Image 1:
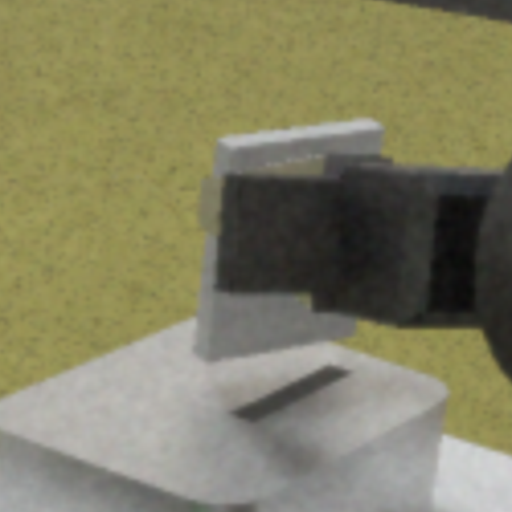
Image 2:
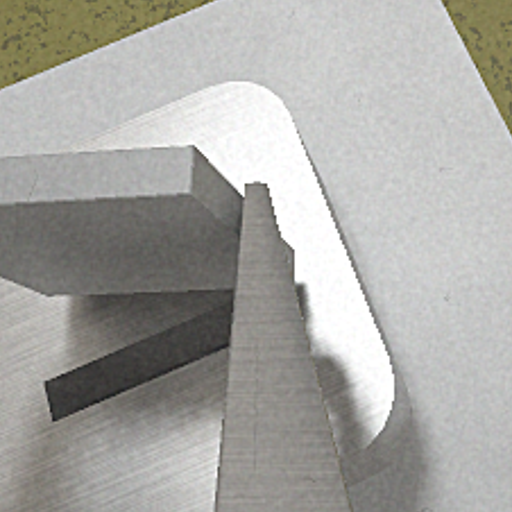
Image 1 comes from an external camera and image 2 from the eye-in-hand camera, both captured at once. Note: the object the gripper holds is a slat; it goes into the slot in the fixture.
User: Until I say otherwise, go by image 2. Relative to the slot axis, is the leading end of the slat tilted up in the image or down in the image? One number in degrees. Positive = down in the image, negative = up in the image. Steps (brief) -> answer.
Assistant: Leading end at (170, 273)
50 mm back along its center line: (21, 183)
If it were straight, that would be at (31, 157)
The difference has a component of 25.2 px down in the image
At about 8.37 px/mm, that's 25.2 / 8.37 = 3.0 mm
Its back end leans asin(3.0 / 50) = 3° that way, so its leading end points up in the image
=> -3
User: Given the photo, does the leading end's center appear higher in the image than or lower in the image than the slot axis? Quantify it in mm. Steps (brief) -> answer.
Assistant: Leading end at (170, 273), slot at (169, 349)
Gap along the axis ≈ 7.2 mm
Pushed straight in, it lands at (184, 285)
Its miss has a component of 64.6 px up in the image
Scale that way ≈ 6.09 px/mm
Offset = 64.6 / 6.09 = 10.6 mm
=> higher, 10.6 mm
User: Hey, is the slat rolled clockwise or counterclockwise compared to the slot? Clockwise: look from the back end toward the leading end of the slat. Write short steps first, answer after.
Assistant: Across its leading end, its midline runs from (169, 291) to (171, 256)
Matched to the slot, that would run from (175, 290) to (165, 258)
So it's rolled about 22° clockwise
=> clockwise
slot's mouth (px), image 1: (292, 392)
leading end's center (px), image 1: (274, 345)
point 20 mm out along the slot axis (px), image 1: (301, 309)
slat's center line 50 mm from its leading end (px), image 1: (301, 138)
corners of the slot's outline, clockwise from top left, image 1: (227, 413), (329, 364), (354, 372), (253, 422)
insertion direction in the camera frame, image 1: [-0.09, 0.90, 0.43]
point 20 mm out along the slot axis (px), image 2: (125, 323)
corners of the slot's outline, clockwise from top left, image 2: (43, 382), (282, 279), (296, 317), (52, 422)
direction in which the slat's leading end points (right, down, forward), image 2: [0.15, 0.36, 0.92]
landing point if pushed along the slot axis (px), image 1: (271, 374)
